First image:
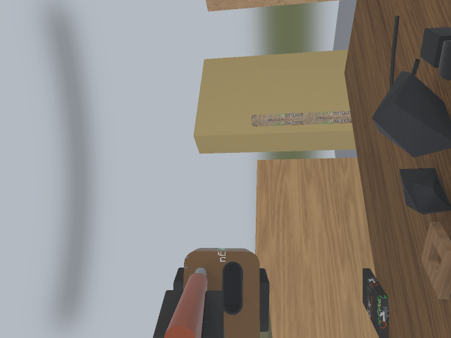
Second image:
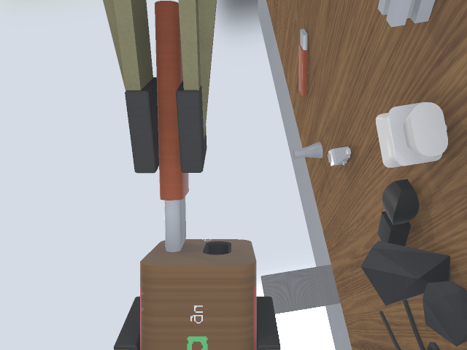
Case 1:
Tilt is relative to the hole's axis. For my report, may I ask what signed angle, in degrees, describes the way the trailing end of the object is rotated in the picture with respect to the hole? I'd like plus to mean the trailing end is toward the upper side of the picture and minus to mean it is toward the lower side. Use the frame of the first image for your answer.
-6°
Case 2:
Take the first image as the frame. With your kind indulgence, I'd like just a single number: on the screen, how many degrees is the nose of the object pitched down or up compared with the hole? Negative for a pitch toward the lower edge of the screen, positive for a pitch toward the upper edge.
+6°
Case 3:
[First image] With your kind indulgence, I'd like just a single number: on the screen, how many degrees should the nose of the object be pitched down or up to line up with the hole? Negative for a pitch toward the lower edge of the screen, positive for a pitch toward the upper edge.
-6°
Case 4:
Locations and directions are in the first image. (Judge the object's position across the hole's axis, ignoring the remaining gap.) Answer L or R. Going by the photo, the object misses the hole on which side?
L
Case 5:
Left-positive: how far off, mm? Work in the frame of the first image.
15.2 mm
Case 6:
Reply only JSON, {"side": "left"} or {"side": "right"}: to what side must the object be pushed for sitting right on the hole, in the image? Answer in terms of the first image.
{"side": "right"}
